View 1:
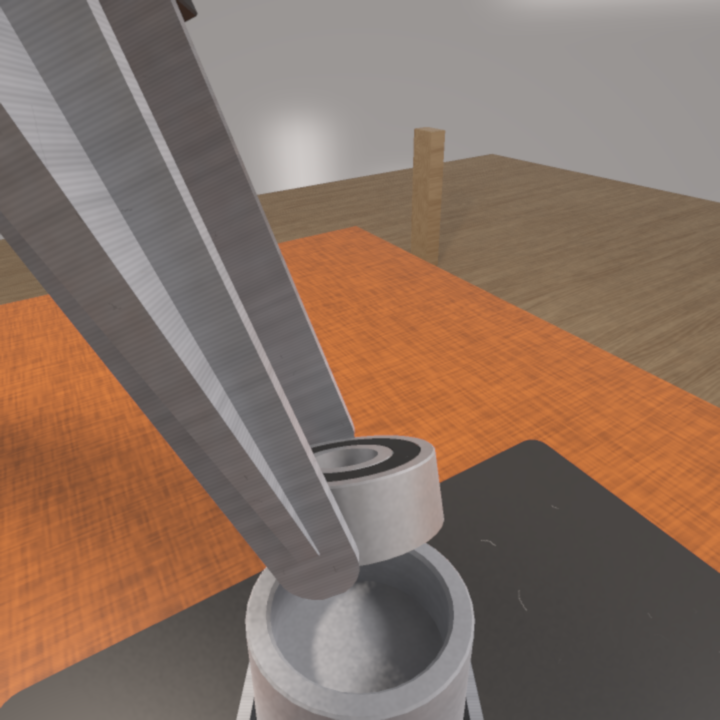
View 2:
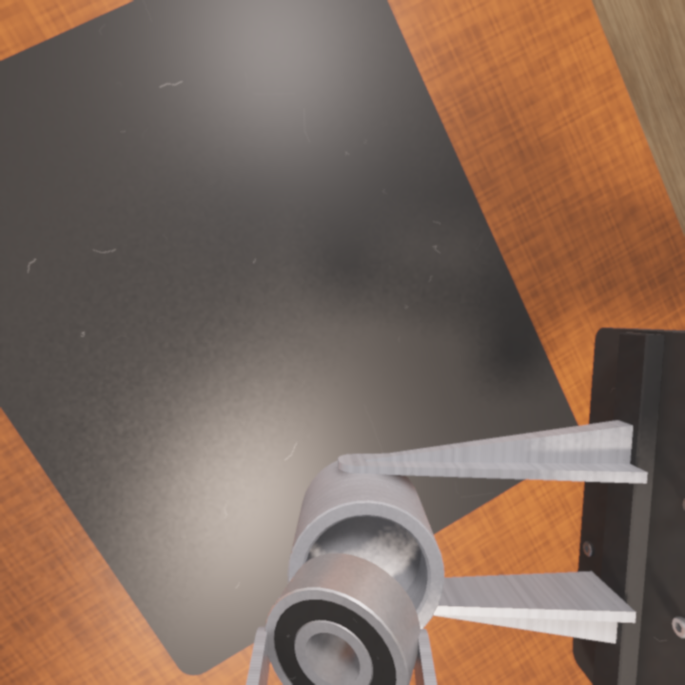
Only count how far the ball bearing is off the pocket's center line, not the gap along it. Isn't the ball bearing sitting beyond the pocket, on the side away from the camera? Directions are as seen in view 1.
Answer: Yes

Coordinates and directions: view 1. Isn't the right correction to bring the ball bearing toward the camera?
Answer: Yes

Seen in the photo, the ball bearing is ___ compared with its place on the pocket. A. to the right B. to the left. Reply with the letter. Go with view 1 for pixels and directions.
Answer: B

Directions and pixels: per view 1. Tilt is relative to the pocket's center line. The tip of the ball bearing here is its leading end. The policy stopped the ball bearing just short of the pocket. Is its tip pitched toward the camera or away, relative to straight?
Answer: Its tip is pitched toward the camera.

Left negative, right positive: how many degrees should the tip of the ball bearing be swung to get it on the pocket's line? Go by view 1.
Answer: -8°
